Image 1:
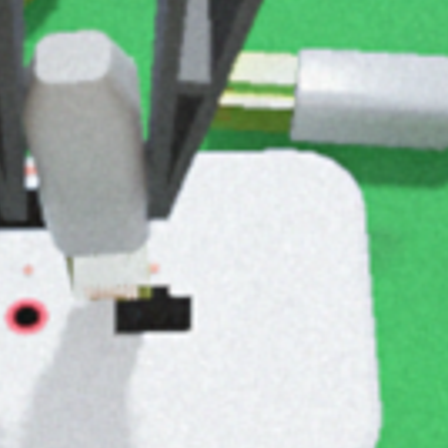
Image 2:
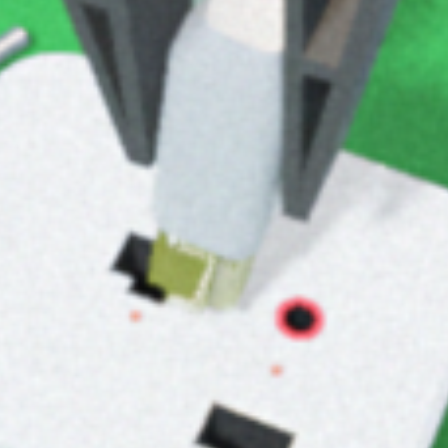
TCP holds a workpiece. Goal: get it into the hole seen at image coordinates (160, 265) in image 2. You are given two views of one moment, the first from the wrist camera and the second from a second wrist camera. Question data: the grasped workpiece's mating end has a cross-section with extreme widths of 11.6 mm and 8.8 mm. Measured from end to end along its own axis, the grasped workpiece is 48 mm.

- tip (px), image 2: (199,279)
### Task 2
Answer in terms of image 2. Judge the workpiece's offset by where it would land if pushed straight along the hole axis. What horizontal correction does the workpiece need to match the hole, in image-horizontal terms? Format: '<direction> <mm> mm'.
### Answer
left 5.2 mm
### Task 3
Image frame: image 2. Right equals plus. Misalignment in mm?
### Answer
5.2 mm
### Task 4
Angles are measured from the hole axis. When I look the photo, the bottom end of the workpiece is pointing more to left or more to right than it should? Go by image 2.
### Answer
left
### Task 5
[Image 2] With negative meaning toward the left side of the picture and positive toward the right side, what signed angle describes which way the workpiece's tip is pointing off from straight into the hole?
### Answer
-4°
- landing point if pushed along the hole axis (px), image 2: (198,300)
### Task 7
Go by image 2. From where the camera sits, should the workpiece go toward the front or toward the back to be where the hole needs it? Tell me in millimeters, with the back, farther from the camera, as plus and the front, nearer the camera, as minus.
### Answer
+4.9 mm
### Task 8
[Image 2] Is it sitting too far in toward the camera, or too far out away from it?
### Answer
Too far in toward the camera
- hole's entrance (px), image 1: (155,314)
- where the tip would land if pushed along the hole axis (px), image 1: (112,299)
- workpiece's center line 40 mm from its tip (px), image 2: (242,69)
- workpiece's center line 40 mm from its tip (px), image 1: (80,103)
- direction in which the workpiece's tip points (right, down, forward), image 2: [-0.13, 0.35, 0.93]
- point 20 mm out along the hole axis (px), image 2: (163,173)
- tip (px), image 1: (111,281)
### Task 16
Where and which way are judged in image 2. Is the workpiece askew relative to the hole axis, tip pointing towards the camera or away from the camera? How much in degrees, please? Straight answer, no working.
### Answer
0 degrees
